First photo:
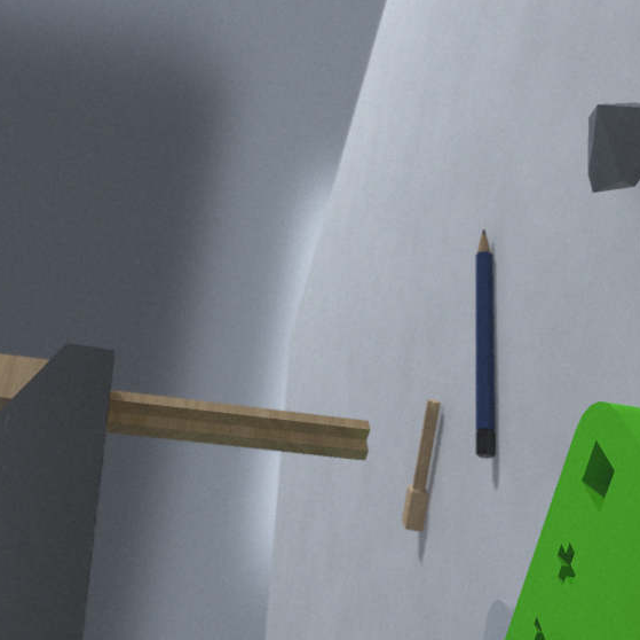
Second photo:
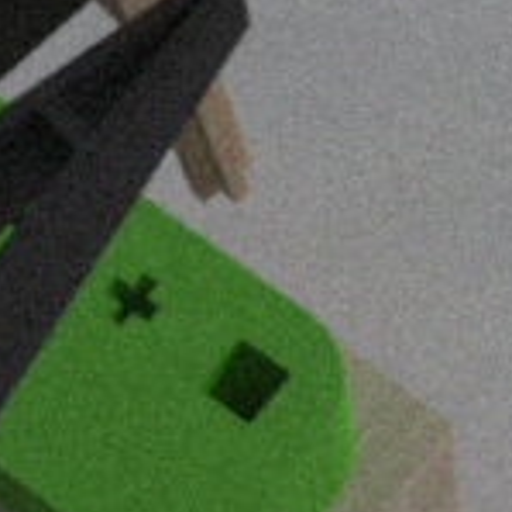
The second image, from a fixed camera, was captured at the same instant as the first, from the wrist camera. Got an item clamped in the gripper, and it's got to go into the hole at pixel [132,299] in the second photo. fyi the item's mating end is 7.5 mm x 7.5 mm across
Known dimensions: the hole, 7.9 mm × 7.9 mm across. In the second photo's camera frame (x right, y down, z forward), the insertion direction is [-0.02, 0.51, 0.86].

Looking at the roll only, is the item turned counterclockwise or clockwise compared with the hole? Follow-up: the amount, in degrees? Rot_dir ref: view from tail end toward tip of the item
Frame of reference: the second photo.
clockwise, 8.8 degrees
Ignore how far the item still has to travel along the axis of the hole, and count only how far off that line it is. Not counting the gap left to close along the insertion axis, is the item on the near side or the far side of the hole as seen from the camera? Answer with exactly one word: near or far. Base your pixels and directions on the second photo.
near
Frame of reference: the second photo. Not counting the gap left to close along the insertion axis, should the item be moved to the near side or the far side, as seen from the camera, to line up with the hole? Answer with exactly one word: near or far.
far
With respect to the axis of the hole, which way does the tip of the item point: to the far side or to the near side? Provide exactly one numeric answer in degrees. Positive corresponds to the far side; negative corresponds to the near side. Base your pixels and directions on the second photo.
3.8
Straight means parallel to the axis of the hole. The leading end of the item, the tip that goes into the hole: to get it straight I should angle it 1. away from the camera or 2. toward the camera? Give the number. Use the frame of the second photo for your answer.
2
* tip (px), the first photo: x=364, y=440
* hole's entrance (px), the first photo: x=566, y=564
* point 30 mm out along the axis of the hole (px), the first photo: x=406, y=543
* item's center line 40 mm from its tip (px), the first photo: x=143, y=415
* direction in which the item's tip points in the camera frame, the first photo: [0.97, 0.16, 0.17]
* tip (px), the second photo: x=221, y=177
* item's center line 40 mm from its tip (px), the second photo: x=164, y=29
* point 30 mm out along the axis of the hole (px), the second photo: x=98, y=197
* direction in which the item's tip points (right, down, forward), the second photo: [0.01, 0.43, 0.90]
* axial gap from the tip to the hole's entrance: 40 mm
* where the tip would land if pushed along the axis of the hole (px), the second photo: x=254, y=316
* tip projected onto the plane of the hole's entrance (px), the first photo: x=575, y=471
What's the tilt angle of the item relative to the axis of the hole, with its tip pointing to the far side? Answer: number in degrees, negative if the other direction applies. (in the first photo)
4.7
